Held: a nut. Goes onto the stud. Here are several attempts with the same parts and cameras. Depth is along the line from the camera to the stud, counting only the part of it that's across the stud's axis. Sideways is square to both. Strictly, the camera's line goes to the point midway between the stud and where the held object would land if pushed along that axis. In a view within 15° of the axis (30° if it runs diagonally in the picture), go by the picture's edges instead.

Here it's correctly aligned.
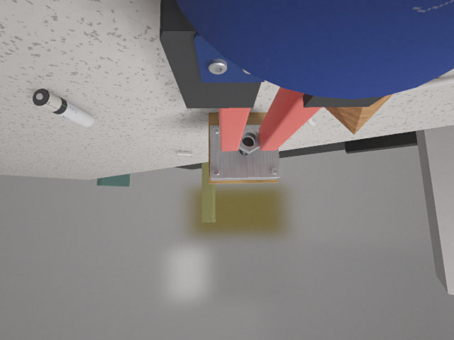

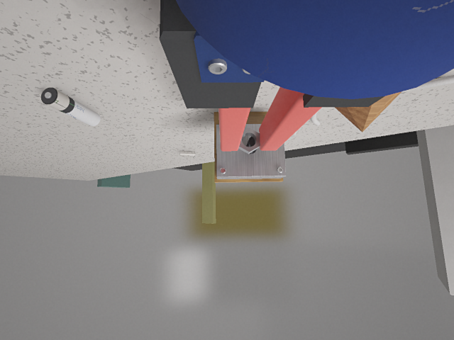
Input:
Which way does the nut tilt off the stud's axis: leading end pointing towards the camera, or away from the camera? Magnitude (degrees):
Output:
away, 3°
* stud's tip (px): [254, 141]

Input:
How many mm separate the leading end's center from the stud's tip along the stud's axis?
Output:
Hard to tell from this far: roughly 0 to 7 mm. A closer look would settle it.

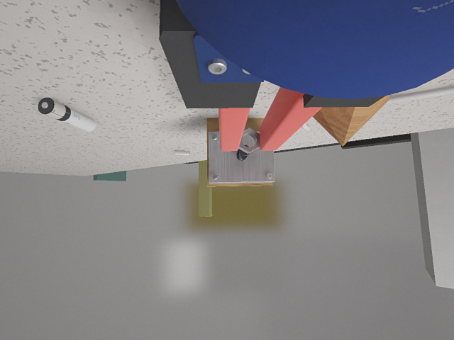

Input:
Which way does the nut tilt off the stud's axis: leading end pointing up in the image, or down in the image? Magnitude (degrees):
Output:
up, 3°
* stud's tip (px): [244, 150]

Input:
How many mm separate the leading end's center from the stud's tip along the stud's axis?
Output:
Hard to tell when looking along the axis: roughly 0 to 17 mm. A look from the side would settle it.

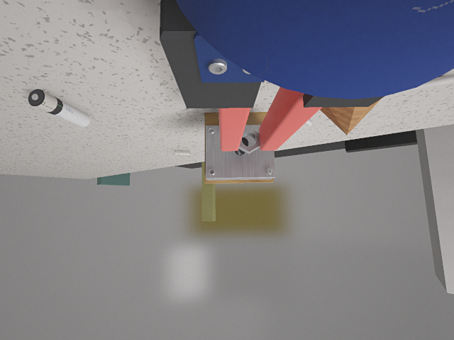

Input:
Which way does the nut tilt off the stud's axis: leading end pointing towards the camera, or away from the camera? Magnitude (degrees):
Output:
away, 1°
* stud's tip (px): [242, 142]

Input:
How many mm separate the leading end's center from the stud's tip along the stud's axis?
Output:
Hard to tell from this far: roughly 0 to 7 mm. A closer look would settle it.

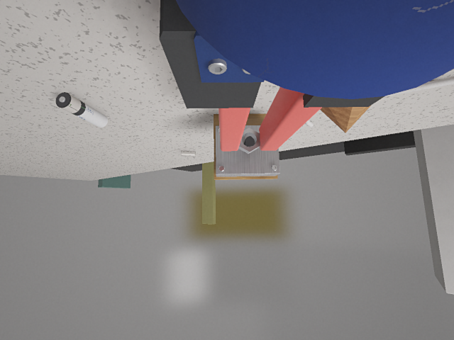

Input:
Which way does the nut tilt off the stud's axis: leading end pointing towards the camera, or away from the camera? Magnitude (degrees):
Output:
away, 2°
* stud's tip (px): [250, 141]

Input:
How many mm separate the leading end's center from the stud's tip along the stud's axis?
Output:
Hard to tell from this far: roughly 3 to 23 mm. A closer look would settle it.
